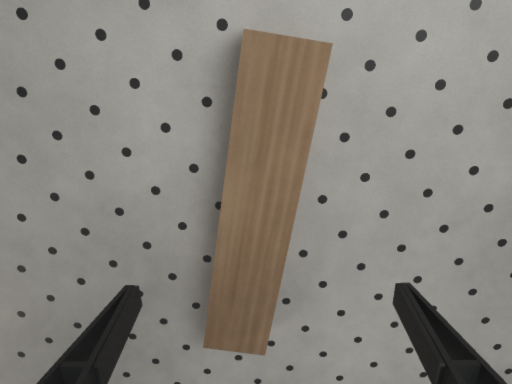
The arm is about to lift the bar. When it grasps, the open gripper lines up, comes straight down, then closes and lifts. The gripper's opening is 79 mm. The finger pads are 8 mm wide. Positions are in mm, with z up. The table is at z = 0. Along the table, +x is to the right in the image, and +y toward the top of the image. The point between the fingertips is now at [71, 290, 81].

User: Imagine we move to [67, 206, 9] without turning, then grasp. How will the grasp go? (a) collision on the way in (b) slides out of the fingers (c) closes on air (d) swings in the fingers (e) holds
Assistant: e

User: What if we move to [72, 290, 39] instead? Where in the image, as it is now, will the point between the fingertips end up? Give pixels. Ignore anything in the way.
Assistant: [268, 230]

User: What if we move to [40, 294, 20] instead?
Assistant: [199, 200]

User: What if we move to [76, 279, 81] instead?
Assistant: [280, 321]

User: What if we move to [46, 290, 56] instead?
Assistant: [200, 249]

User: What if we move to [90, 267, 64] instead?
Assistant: [314, 313]

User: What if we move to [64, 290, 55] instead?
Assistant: [248, 248]

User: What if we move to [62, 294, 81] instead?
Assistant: [239, 283]
